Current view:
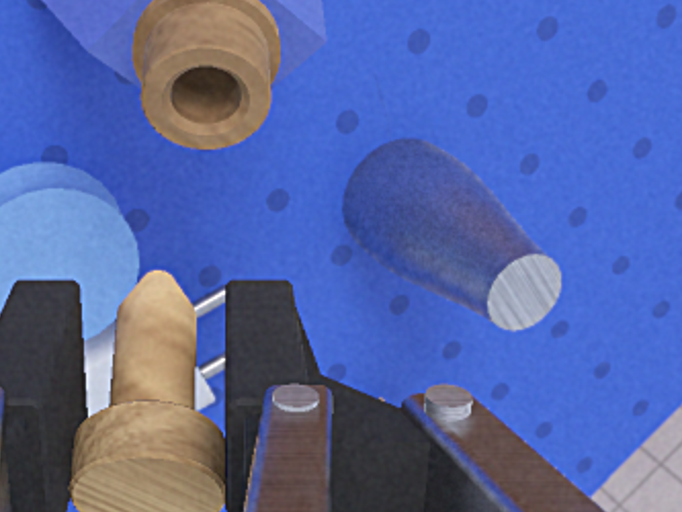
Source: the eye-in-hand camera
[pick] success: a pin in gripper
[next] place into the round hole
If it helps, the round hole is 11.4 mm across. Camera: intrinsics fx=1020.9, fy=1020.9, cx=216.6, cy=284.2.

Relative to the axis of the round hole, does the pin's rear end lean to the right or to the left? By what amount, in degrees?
0°
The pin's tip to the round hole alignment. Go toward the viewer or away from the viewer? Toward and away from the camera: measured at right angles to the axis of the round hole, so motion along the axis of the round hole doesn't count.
Toward
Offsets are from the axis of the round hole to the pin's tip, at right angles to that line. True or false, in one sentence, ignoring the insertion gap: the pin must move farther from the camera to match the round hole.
False, it must not move farther from the camera.
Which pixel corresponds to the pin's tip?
(158,281)
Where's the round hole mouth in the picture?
(205,101)
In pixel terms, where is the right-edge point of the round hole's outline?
(241,102)
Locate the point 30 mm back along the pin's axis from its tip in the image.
(149,460)
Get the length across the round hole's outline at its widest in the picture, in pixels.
72 px
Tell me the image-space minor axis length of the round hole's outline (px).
57 px
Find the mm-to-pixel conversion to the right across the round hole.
6.3
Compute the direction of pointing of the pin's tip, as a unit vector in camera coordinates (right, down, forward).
[0.00, -0.74, 0.67]
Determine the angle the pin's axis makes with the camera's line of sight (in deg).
48°
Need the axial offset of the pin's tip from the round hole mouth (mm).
32.2 mm
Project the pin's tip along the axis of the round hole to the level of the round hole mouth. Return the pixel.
(165,136)
